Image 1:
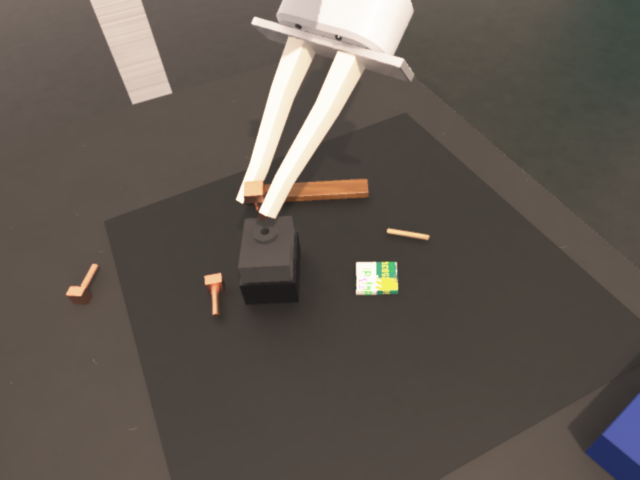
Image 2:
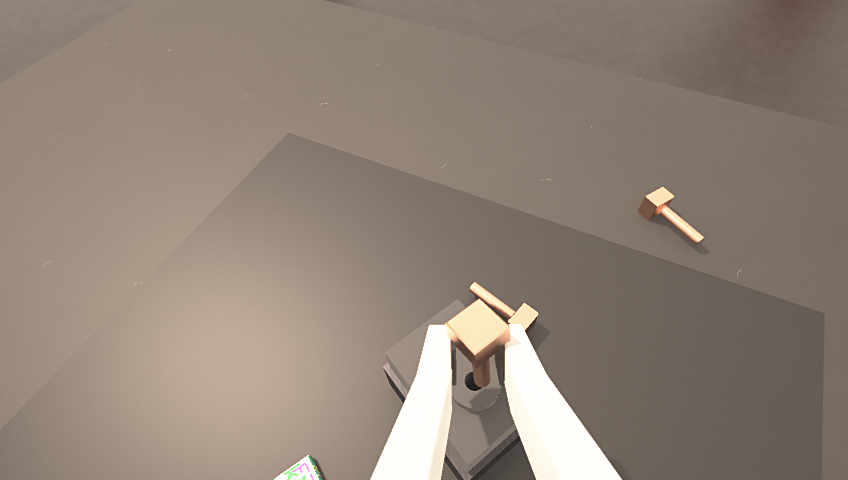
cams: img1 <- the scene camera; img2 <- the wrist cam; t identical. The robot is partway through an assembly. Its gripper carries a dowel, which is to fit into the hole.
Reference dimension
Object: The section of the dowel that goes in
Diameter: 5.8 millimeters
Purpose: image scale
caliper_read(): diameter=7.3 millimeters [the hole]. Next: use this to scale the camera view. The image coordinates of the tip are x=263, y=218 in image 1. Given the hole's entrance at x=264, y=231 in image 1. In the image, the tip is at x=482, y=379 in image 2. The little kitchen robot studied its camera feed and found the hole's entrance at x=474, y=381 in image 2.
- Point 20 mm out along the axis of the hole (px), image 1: x=260, y=212
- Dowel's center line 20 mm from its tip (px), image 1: x=257, y=202
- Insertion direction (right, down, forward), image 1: [0.08, 0.66, 0.75]
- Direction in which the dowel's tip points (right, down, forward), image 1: [0.10, 0.54, 0.84]
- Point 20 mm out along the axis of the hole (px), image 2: x=476, y=362
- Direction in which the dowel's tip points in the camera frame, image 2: [0.14, 0.67, 0.73]
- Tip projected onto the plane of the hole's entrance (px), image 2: x=481, y=388
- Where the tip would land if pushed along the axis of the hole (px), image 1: x=265, y=227

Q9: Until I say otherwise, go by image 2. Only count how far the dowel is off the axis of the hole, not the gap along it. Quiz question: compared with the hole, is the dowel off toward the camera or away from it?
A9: Toward it

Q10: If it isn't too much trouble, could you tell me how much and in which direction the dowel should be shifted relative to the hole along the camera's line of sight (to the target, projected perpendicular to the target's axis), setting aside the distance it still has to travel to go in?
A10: 2 mm away from the camera

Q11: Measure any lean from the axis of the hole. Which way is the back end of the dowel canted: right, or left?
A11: It's canted left.

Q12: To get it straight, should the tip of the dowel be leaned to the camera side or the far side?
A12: Lean it 6.7° to the far side.

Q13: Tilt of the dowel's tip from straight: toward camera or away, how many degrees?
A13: Toward, 6.7°
